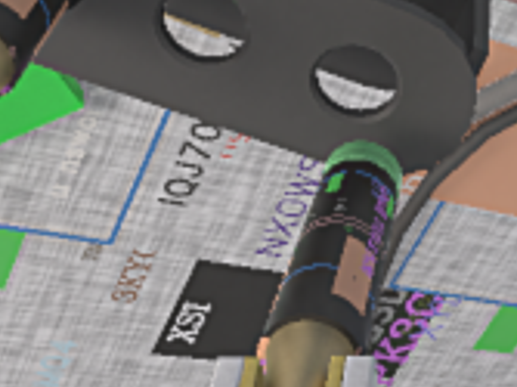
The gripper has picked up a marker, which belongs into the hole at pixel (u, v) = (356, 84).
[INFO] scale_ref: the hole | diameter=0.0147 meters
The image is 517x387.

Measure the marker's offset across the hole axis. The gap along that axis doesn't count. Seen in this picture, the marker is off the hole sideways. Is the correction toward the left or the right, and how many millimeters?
Toward the left, 4.1 mm

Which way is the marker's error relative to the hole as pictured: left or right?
Right

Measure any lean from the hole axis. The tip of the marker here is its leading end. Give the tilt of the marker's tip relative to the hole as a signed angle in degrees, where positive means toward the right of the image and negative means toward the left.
+2.9°

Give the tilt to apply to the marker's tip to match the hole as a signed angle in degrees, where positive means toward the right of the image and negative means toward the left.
-2.9°

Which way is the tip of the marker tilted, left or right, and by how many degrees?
Right, 2.9 degrees

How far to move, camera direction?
12.5 mm toward the camera.

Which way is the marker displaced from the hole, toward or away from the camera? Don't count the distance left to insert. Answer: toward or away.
away

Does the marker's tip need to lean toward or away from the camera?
It needs to lean toward the camera.
